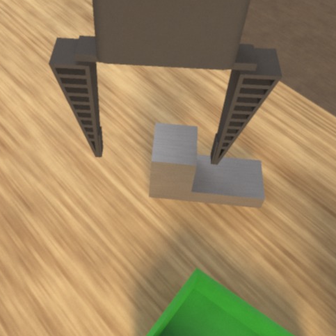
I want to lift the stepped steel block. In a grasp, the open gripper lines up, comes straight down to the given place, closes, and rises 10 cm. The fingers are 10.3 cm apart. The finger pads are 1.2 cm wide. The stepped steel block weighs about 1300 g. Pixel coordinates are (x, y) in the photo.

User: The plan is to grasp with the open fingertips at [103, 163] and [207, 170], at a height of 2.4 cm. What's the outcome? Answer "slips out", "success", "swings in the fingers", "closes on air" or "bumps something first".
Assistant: success
